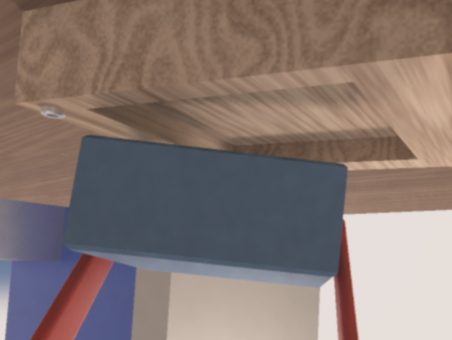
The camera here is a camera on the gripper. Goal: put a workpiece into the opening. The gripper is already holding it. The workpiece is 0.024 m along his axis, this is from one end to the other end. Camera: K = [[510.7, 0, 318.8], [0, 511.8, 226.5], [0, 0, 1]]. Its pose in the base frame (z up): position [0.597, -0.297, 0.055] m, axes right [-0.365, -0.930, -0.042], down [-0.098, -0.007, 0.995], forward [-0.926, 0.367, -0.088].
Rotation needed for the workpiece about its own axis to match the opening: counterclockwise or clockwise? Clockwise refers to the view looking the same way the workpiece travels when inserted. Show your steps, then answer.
Across its leading end, its midline runs from (129, 169) to (333, 192)
Matched to the opening, that would run from (150, 180) to (327, 181)
So it's rolled about 24° clockwise
Answer: Counterclockwise
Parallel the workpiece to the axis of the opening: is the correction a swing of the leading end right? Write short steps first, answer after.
Leading end at (232, 180)
20 mm back along its center line: (222, 257)
If it were straight, that would be at (227, 258)
The difference has a component of 5.6 px left
At about 3.99 px/mm, that's 5.6 / 3.99 = 1.4 mm
Its tail end leans asin(1.4 / 20) = 4° that way, so its leading end points right
Answer: No
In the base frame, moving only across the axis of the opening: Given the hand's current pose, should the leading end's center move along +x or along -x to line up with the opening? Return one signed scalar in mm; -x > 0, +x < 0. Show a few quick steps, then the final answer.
Move right ≈ 10.1 mm, along [-0.49, -0.87, 0.00]
Move to the far side ≈ -3.1 mm, along [-0.87, 0.49, 0.00]
x: 10.1 × -0.49 + -3.1 × -0.87 = -2.3 mm
Answer: 2.3
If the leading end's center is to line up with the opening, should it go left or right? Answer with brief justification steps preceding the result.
Leading end at (232, 180), opening at (274, 137)
Gap along the axis ≈ 11.4 mm
Pushed straight in, it lands at (235, 137)
Its miss has a component of 39.3 px left
Scale that way ≈ 3.89 px/mm
Offset = 39.3 / 3.89 = 10.1 mm
Answer: Right
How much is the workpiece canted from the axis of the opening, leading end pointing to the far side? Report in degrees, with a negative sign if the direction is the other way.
4
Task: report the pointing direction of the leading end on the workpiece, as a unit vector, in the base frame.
[-0.09, -0.03, -1.00]
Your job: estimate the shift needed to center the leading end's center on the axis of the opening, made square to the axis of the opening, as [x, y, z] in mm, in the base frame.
[-2.3, -10.3, 0.0]
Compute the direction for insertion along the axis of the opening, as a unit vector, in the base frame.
[0.00, 0.00, -1.00]
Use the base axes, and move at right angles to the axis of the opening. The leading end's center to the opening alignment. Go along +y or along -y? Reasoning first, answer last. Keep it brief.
Move right ≈ 10.1 mm, along [-0.49, -0.87, 0.00]
Move to the far side ≈ -3.1 mm, along [-0.87, 0.49, 0.00]
y: 10.1 × -0.87 + -3.1 × 0.49 = -10.3 mm
Answer: -y
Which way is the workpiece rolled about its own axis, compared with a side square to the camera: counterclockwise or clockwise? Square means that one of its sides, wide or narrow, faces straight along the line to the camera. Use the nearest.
Counterclockwise
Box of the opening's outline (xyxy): [85, 81, 418, 167]
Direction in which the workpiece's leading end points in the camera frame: [0.10, -0.98, 0.16]
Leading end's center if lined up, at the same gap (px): (272, 181)
